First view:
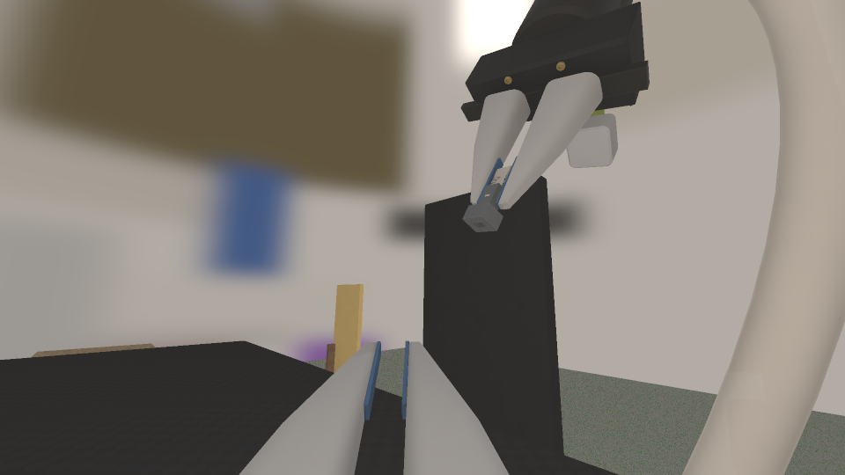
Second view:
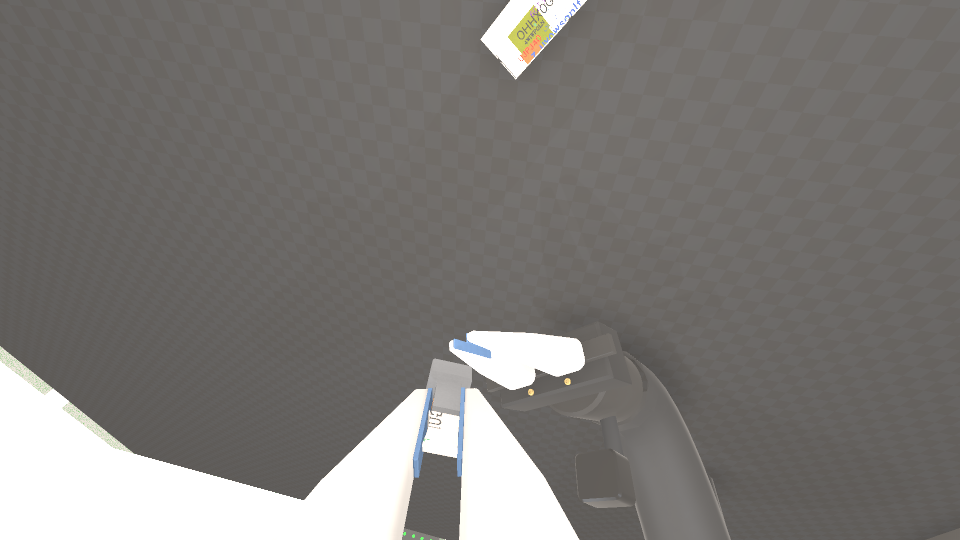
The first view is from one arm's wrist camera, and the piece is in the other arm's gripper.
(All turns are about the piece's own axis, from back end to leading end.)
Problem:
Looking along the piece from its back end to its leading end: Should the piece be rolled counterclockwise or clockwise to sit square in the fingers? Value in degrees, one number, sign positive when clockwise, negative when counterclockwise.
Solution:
-14
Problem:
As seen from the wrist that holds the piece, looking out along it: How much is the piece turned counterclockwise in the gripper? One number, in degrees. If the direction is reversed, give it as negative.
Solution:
-14
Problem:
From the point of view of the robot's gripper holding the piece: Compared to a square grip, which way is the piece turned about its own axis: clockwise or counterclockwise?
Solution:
Clockwise
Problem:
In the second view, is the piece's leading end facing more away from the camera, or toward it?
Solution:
Away
